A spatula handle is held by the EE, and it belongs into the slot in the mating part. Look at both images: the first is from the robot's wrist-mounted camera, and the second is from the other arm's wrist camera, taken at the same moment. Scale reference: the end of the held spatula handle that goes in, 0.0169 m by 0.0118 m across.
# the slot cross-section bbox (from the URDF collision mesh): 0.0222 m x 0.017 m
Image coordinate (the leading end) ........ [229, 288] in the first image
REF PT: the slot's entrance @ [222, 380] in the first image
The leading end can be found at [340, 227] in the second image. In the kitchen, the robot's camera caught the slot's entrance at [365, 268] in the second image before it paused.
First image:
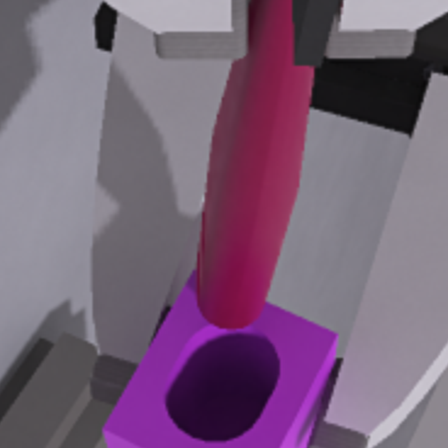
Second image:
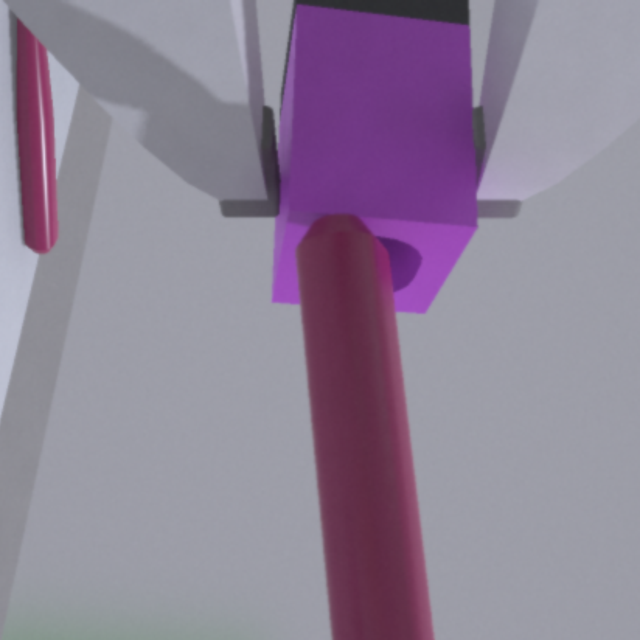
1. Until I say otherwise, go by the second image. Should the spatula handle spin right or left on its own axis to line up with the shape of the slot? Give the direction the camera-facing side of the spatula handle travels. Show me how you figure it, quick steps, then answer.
Across its leading end, its midline runs from [316, 232] to [363, 222]
Matched to the slot, that would run from [315, 228] to [364, 226]
So it's rolled about 27° left
Final answer: right
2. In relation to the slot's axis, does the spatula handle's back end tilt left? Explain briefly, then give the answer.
Leading end at [340, 227]
50 mm back along its center line: [378, 583]
If it were straight, that would be at [333, 583]
The difference has a component of 44.6 px right
At about 7.82 px/mm, that's 44.6 / 7.82 = 5.7 mm
Its back end leans asin(5.7 / 50) = 7° that way, so its leading end points left
Final answer: no
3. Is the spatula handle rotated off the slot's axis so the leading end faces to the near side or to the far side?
near side
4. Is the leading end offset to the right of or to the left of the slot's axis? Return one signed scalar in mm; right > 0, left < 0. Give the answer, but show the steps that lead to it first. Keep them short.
Leading end at [340, 227], slot at [365, 268]
Gap along the axis ≈ 1.3 mm
Pushed straight in, it lands at [340, 219]
Its miss has a component of 25.5 px left
Scale that way ≈ 6.57 px/mm
Offset = 25.5 / 6.57 = 3.9 mm
Final answer: -3.9
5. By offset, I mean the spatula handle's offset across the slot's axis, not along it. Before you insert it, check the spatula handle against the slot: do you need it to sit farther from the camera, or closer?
Farther
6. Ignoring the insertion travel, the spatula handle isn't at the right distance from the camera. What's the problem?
It's too close to the camera.
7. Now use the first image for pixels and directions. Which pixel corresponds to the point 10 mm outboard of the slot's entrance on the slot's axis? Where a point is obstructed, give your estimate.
[220, 357]
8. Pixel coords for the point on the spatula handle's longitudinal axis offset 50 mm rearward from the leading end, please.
[251, 181]
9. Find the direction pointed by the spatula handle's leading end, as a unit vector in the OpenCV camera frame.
[-0.06, 0.31, 0.95]
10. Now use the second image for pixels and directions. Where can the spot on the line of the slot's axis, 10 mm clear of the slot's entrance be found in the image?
[364, 326]
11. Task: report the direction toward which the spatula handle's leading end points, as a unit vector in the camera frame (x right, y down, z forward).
[-0.10, -0.97, 0.22]
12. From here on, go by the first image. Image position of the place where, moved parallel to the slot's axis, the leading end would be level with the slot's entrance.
[229, 291]
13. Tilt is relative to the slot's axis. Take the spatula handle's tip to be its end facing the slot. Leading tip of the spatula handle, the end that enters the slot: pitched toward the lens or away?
Away
